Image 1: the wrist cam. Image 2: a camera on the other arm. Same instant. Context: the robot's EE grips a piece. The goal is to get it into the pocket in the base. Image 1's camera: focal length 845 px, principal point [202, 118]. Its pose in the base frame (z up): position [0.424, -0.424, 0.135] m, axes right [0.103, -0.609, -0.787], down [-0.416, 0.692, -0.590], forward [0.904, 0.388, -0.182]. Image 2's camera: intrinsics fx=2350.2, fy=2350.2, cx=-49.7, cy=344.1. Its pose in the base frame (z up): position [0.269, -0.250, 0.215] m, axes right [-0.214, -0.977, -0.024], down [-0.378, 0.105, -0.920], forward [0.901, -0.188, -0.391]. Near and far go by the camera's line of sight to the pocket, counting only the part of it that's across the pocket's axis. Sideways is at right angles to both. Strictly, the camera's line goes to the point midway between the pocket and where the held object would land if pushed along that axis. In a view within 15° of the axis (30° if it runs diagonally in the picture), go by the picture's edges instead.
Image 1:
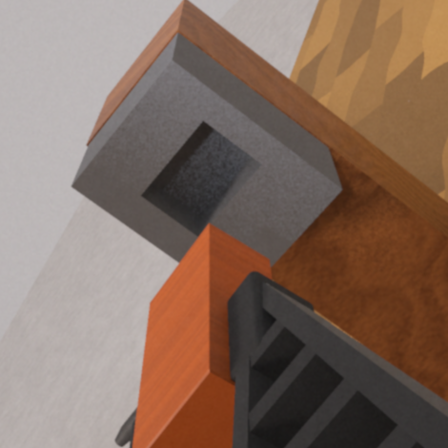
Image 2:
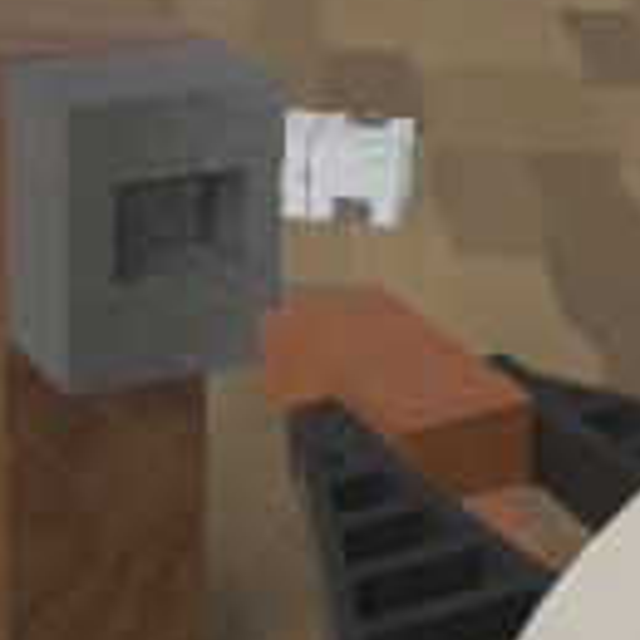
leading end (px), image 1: [209, 280]
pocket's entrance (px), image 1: [200, 180]
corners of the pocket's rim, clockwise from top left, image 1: [203, 120], [262, 164], [198, 237], [140, 195]
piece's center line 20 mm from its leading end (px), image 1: [209, 355]
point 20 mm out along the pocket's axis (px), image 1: [198, 223]
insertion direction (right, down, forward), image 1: [0.02, -0.32, 0.95]
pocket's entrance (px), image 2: [180, 225]
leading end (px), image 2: [316, 336]
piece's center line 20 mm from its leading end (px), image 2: [393, 397]
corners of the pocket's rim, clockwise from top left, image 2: [114, 185], [247, 166], [244, 264], [114, 285]
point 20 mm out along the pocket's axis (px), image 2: [242, 271]
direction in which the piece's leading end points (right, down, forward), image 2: [-0.34, -0.38, 0.86]
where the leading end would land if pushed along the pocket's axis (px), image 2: [186, 238]
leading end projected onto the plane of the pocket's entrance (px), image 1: [211, 183]

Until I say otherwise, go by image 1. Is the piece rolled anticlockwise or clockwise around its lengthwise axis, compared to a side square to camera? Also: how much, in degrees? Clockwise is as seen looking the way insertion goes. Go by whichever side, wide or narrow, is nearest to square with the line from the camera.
33.8 deg clockwise

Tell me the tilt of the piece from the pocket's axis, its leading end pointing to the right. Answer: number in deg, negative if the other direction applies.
-0.8

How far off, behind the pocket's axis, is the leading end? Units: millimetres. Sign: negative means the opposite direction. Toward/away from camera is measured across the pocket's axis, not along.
0.5

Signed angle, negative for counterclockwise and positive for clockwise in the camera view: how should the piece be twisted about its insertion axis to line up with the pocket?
4.5°

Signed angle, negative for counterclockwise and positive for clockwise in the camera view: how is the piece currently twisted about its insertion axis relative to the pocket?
-4.5°

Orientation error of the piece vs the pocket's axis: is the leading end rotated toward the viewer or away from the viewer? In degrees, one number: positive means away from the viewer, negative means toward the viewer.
-1.0
